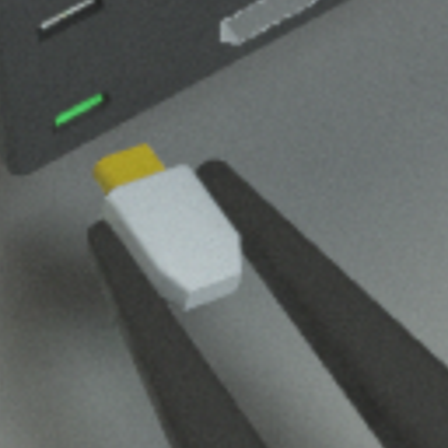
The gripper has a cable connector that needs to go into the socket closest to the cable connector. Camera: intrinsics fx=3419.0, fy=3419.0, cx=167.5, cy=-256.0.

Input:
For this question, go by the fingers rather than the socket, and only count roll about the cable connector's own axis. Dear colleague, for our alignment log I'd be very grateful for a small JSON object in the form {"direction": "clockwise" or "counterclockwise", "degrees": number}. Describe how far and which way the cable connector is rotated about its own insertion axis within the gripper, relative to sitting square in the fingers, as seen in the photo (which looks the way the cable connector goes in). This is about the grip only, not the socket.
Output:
{"direction": "clockwise", "degrees": 18}
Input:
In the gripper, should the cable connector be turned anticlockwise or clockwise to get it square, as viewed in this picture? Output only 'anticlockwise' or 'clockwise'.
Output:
anticlockwise
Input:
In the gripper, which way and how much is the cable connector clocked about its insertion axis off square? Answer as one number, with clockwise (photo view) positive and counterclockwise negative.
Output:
18°
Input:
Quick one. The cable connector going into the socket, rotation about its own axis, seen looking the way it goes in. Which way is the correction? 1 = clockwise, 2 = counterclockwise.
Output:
2
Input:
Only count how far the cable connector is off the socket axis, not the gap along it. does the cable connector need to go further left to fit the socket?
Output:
yes
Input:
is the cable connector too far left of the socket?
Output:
no
